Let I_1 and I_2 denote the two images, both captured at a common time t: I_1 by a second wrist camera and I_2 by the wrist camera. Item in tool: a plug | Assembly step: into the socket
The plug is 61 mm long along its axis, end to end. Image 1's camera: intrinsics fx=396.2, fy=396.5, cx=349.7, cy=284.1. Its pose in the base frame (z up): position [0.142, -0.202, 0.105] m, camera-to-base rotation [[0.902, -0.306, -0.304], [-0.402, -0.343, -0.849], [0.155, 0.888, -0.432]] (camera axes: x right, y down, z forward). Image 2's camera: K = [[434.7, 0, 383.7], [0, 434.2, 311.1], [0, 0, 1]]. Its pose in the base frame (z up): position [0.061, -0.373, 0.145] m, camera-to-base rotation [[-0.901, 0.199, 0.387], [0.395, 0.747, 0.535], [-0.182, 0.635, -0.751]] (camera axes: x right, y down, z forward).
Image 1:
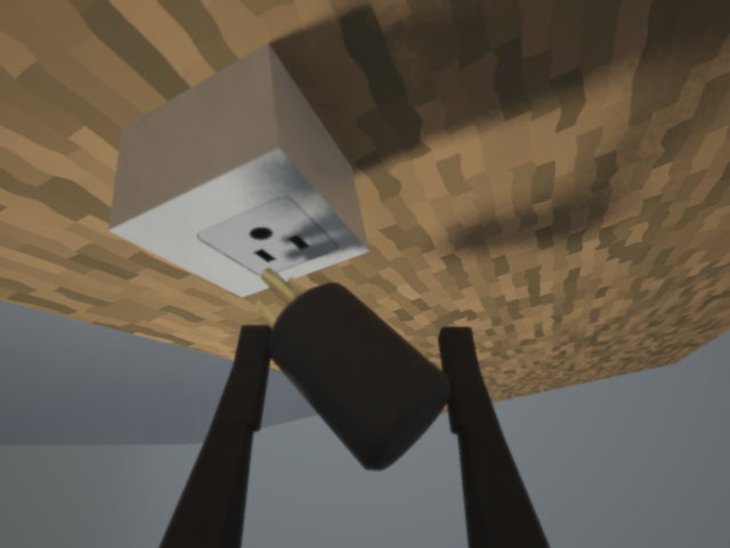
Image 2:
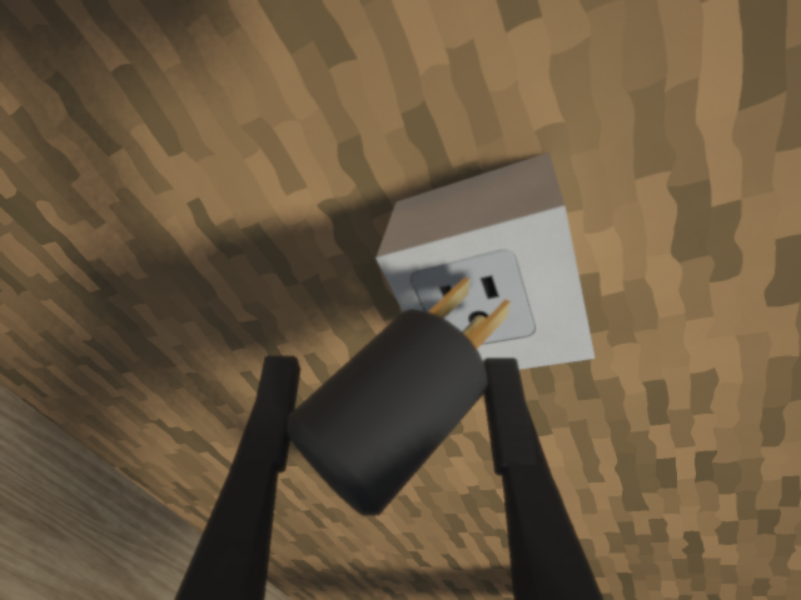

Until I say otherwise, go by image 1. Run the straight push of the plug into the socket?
Not yet. Tilt the plug's tail end 31° left and 18° farther from the camera, pivoting on its tip. Turn it 23° counterclockwise, as seen from its tail end. Move the plug 1 mm right and 8 mm closer to the camera. Then guide it straight in.
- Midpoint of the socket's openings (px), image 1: [272, 242]
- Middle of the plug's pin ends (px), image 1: [271, 284]
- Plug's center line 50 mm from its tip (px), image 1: [383, 398]
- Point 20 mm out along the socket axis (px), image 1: [277, 301]
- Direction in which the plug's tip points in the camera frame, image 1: [-0.66, -0.57, 0.49]
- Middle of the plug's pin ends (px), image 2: [485, 308]
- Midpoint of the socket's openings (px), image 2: [473, 304]
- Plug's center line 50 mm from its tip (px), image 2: [359, 437]
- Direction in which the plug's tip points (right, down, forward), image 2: [0.68, -0.60, 0.42]
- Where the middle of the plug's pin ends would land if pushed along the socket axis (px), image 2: [485, 286]
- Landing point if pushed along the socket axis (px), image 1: [269, 256]
